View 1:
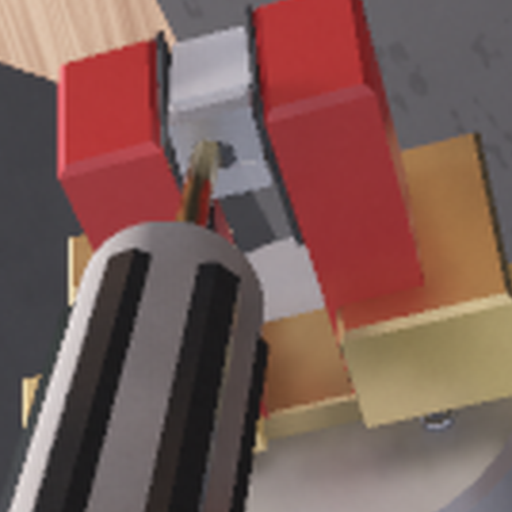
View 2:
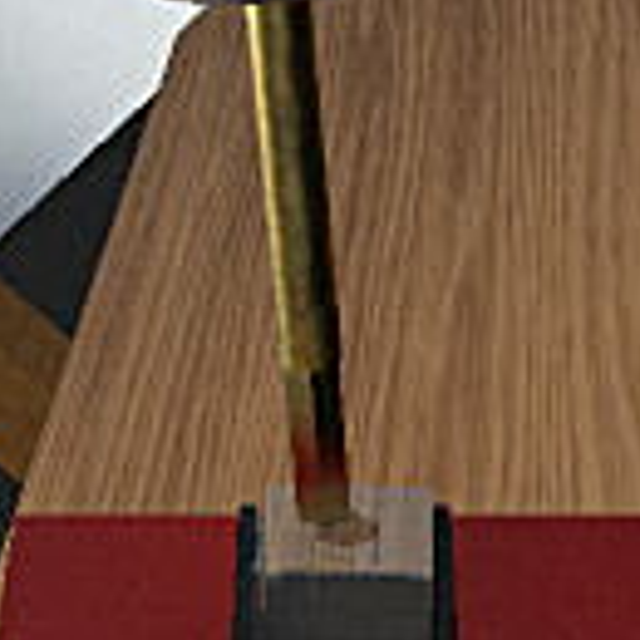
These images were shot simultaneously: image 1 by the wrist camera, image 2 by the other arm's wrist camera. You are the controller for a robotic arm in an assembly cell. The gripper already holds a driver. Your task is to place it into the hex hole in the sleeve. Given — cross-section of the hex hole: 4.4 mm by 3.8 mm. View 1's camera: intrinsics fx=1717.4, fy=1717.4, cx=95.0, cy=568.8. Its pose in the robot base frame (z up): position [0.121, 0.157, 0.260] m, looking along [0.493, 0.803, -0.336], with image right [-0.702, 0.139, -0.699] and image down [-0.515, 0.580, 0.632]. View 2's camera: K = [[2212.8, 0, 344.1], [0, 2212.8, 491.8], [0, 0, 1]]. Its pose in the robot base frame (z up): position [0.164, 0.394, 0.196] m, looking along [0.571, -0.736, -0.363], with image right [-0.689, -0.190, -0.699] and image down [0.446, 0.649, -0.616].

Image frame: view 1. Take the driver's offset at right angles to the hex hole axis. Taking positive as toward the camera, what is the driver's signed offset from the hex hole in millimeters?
+0.8 mm
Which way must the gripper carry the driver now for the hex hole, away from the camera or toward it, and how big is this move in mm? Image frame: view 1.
Away from the camera, 0.8 mm.
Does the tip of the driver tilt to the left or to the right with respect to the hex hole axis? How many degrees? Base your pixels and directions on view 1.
6° right
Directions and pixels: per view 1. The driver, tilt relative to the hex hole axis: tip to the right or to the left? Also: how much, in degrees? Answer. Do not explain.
6° right
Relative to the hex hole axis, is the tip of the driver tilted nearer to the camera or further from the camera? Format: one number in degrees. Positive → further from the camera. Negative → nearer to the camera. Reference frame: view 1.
1
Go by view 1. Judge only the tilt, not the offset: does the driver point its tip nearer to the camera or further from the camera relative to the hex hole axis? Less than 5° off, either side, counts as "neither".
neither
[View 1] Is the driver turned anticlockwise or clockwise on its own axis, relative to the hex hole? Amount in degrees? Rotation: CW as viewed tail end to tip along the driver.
Unclear from this view: somewhere between 12° clockwise and 21° anticlockwise. I'd look again from closer, or from another side.
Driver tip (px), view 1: (207, 151)
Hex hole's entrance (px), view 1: (219, 156)
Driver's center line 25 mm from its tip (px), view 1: (183, 255)
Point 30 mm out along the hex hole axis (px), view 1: (219, 289)
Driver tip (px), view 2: (325, 514)
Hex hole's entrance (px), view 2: (346, 529)
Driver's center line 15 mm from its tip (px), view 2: (303, 277)
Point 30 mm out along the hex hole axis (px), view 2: (351, 34)
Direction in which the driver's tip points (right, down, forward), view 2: [0.08, 0.90, 0.43]
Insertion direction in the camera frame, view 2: [-0.01, 0.88, 0.48]
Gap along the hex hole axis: 0.3 mm
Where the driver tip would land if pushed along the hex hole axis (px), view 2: (325, 518)
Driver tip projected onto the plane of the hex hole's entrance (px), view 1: (207, 150)
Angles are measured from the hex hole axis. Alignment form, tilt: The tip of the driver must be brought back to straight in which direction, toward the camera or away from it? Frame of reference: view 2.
The tip must be brought back 3° away from the camera.
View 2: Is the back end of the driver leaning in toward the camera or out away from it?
away
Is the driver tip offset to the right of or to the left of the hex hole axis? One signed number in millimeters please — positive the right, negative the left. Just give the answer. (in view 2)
-1.2
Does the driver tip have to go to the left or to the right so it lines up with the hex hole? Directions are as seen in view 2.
Right
